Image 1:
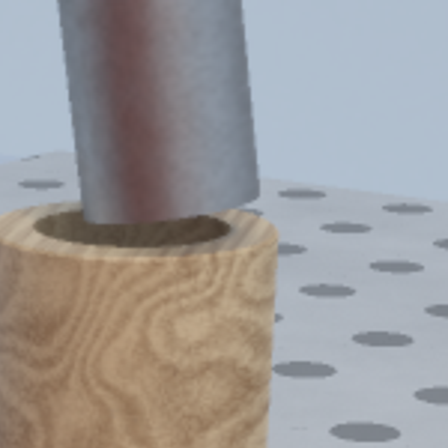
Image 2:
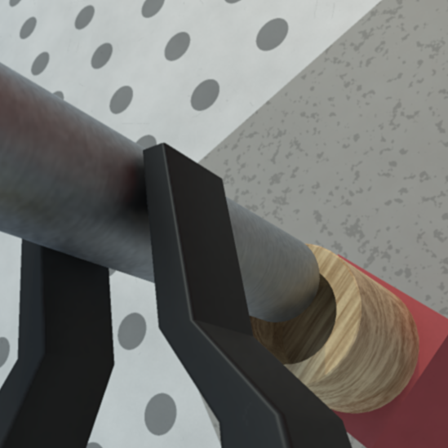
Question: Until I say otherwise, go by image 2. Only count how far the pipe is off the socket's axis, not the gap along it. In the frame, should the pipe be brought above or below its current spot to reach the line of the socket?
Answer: Below
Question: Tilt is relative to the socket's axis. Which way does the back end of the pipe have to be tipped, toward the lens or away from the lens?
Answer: Away from the lens
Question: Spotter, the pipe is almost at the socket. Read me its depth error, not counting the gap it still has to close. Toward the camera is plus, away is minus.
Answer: -5.3 mm
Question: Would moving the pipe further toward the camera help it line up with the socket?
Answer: Yes
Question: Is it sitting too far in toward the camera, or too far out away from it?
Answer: Too far out away from it
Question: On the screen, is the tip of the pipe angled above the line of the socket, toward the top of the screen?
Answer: Yes
